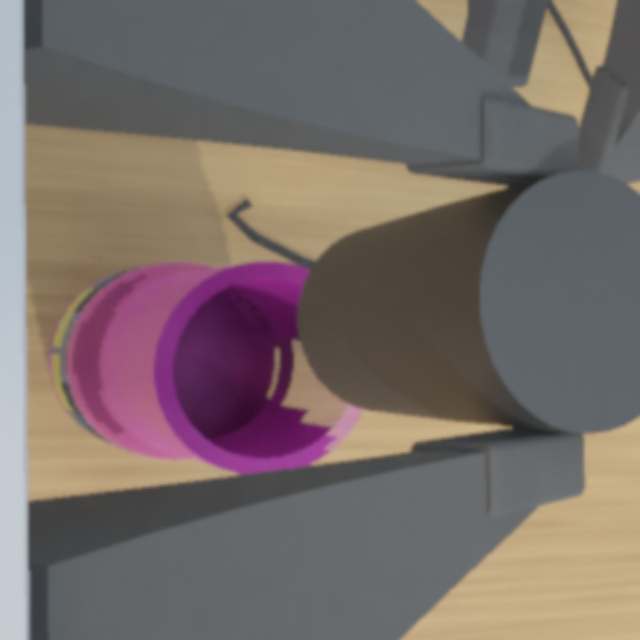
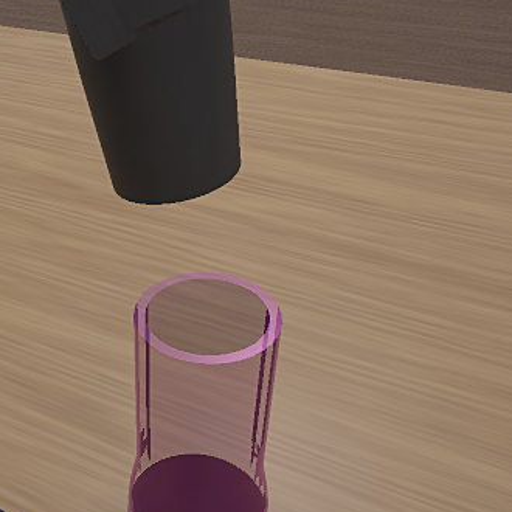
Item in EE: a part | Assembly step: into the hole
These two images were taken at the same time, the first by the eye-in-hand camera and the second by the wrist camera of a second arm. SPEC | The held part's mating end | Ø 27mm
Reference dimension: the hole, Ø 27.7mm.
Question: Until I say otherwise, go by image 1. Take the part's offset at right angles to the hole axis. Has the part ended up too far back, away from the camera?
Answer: Yes

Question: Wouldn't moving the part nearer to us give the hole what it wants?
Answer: Yes

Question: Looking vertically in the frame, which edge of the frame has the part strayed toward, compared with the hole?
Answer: The top edge

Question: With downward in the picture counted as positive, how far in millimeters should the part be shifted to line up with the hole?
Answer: +7.4 mm

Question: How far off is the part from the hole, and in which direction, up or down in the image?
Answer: 7.4 mm up

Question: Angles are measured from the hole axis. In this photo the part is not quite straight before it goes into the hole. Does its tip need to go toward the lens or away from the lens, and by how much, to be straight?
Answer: Away from the lens, 10°

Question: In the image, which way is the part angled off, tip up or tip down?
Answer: Tip down

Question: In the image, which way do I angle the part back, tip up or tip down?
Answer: Tip up

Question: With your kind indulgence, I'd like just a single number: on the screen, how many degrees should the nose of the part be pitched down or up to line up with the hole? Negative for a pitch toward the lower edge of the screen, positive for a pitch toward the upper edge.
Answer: +2°
